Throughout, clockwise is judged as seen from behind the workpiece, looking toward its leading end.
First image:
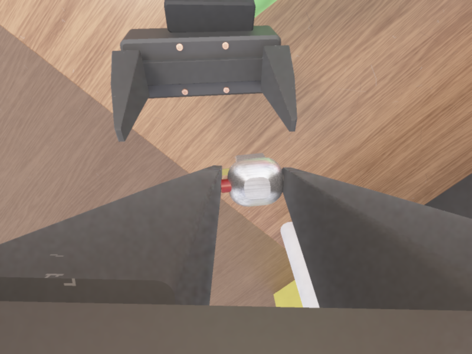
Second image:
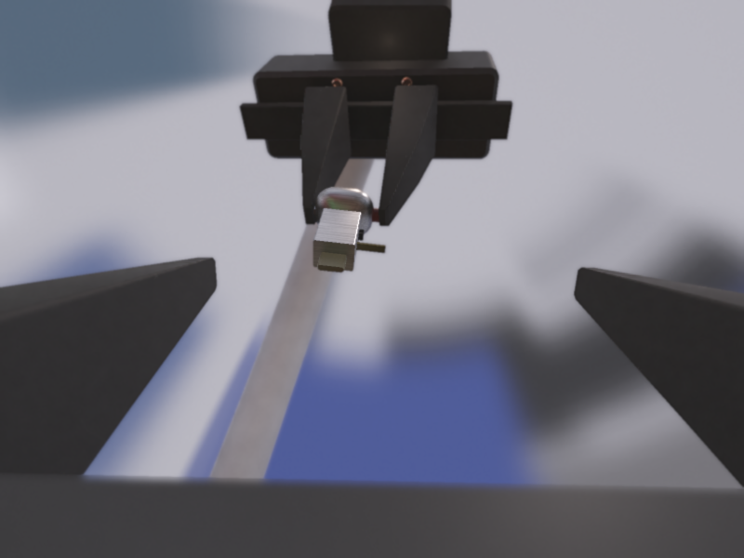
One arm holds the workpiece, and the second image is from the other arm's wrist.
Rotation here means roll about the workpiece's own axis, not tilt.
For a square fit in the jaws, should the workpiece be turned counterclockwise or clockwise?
clockwise
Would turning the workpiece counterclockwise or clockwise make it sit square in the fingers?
clockwise
